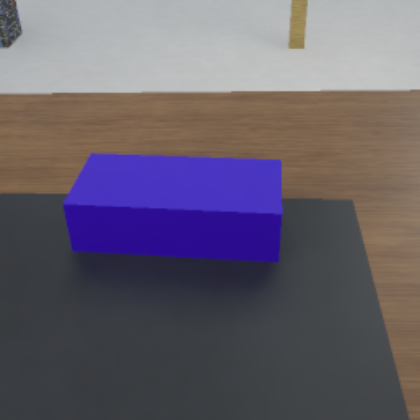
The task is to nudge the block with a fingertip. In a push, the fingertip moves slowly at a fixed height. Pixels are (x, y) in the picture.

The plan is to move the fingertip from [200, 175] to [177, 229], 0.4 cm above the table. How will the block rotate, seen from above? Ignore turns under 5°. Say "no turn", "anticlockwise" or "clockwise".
no turn

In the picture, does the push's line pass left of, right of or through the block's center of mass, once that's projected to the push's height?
Through it

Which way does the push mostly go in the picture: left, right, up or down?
down
